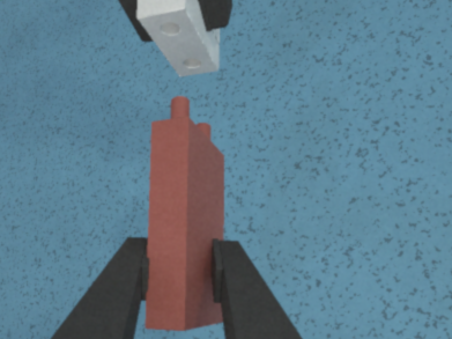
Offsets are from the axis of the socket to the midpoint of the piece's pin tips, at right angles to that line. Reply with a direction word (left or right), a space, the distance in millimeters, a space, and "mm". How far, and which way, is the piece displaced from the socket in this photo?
right 4.9 mm
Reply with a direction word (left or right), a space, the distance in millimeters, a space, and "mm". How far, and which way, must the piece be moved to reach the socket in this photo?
left 4.9 mm
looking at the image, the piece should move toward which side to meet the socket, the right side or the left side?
the left side
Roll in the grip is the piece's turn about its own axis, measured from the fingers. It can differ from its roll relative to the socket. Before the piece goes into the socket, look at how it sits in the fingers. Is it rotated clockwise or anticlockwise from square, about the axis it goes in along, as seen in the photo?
It's rotated anticlockwise from square.
